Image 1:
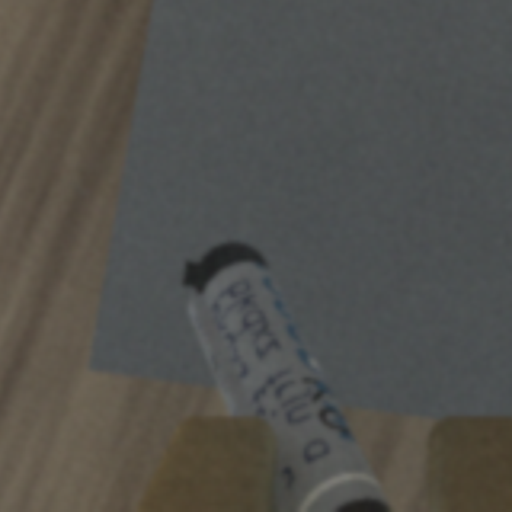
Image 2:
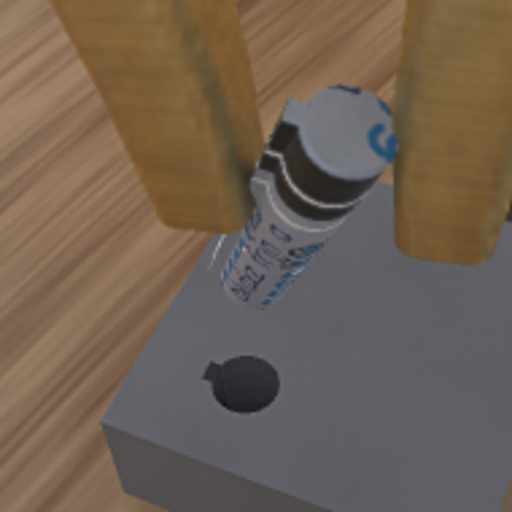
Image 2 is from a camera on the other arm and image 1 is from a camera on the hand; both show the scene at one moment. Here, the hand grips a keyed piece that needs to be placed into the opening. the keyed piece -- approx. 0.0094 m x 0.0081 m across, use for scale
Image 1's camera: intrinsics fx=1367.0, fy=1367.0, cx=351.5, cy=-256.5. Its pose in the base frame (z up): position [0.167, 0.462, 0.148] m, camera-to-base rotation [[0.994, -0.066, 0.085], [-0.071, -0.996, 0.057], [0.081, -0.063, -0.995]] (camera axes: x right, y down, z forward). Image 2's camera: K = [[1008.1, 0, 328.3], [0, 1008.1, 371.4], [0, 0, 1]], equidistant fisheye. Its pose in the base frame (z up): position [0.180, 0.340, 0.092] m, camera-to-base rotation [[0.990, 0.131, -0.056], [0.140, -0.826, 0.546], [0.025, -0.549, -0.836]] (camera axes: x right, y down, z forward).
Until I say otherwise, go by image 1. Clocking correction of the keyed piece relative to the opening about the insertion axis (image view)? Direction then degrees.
CW 10 deg
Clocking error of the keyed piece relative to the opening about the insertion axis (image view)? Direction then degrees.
CCW 10 deg
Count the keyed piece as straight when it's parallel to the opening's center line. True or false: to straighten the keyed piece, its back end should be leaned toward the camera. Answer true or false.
true
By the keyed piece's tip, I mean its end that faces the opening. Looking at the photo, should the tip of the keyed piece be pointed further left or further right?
It should be pointed further right.
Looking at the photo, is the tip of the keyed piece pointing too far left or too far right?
It's pointing too far left.
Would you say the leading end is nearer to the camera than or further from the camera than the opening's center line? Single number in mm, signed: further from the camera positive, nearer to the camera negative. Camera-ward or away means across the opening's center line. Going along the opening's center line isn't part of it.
-4
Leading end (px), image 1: (237, 293)
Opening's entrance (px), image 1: (232, 280)
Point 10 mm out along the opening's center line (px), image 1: (231, 309)
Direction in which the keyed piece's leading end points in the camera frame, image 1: [-0.37, -0.27, 0.89]
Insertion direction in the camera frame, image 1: [-0.08, 0.06, 0.99]
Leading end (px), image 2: (253, 276)
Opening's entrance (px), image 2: (245, 384)
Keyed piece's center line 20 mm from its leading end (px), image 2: (288, 224)
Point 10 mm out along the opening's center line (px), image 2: (242, 340)
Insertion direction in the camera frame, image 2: [-0.03, 0.55, 0.84]
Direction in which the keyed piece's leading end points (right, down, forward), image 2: [-0.24, 0.17, 0.95]
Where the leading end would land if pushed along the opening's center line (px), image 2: (258, 359)
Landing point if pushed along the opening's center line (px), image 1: (238, 244)
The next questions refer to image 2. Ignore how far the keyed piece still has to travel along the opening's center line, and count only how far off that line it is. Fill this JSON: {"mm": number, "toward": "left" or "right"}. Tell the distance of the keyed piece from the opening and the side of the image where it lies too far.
{"mm": 2, "toward": "right"}
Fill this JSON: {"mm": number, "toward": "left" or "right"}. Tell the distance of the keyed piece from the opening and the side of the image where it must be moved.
{"mm": 2, "toward": "left"}
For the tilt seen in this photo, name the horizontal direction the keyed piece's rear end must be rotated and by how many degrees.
Left, 10°
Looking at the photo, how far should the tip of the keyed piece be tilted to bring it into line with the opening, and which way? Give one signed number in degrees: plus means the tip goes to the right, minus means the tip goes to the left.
10°
